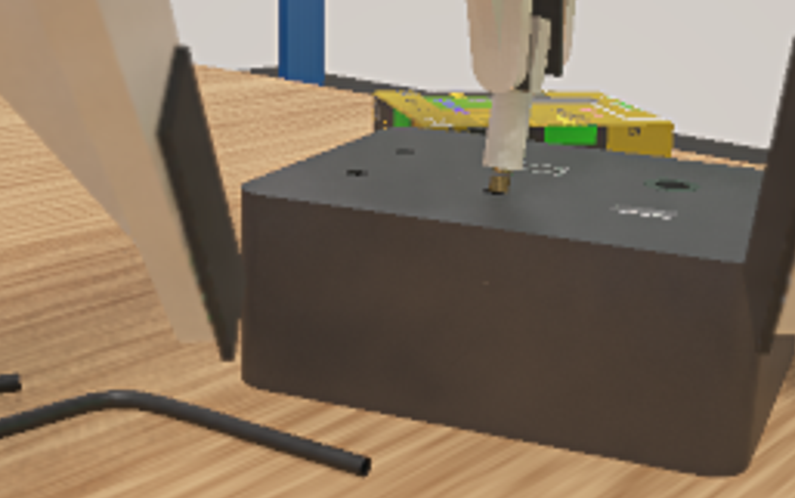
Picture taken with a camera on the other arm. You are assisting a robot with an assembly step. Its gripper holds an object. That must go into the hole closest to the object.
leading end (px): [498, 191]
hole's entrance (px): [494, 191]
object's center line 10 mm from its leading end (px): [506, 139]
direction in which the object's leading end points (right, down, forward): [-0.15, 0.98, 0.14]
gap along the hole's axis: 1 mm
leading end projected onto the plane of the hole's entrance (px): [498, 198]
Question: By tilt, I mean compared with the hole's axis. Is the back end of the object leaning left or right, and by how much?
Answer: Right, 5°
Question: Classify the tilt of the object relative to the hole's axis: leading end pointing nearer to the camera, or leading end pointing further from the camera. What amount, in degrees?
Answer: Unclear from this view: probably between 17° nearer and 14° further. A closer look or another angle would help.
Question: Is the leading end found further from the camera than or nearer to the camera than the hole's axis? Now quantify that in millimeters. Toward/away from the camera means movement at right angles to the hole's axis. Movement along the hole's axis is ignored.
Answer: Unclear from this view: probably between 7 mm nearer and 4 mm further. A closer look or another angle would help.
